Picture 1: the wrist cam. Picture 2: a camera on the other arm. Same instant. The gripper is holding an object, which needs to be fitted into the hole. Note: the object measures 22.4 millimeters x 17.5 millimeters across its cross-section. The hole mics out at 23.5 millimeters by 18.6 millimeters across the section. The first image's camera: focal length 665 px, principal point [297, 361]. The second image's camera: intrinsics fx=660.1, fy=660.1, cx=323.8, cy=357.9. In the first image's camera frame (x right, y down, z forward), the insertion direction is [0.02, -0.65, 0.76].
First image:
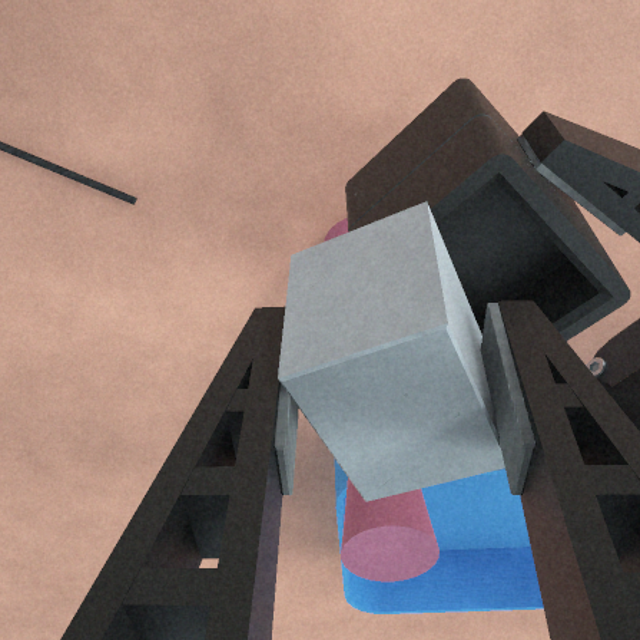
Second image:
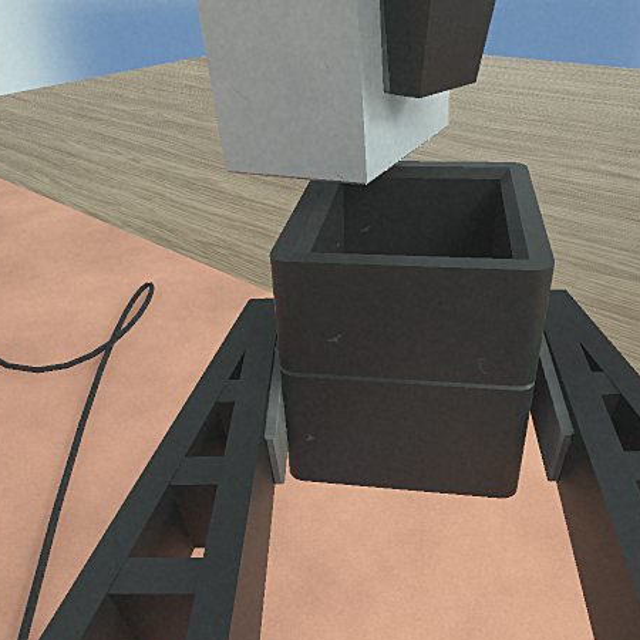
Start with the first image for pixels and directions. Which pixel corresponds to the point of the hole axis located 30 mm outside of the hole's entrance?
[553, 462]

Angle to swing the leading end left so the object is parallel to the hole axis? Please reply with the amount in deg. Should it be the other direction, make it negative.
3

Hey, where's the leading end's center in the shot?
[390, 296]

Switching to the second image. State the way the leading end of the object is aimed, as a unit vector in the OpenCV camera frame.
[0.09, 0.84, 0.54]

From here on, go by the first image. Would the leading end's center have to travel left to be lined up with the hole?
No

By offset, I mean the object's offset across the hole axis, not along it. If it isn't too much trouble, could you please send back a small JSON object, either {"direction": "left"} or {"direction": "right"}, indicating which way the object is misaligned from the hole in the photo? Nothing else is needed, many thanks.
{"direction": "left"}

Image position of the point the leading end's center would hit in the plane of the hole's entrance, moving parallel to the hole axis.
[389, 284]

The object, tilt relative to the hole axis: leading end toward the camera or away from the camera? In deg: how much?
Toward, 1 degree

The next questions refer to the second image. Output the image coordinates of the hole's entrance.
[415, 204]

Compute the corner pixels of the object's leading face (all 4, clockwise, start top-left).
[226, 173], [325, 121], [448, 127], [367, 186]

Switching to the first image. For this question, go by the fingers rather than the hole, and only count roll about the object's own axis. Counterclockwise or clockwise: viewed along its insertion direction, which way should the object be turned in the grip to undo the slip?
It should be turned clockwise in the grip.

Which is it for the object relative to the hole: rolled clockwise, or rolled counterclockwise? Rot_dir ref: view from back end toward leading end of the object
Clockwise

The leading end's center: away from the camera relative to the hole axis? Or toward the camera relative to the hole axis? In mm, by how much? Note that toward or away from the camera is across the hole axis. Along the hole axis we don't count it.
Toward, 5.0 mm

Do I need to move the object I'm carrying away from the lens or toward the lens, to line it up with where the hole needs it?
I need to move it away from the lens.

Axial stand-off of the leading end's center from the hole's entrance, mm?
2.7 mm

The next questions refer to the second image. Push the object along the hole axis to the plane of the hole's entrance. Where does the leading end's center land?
[343, 171]

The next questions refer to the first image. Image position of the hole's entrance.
[492, 288]

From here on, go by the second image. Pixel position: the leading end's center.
[343, 149]

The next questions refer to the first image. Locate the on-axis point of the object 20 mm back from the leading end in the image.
[399, 409]
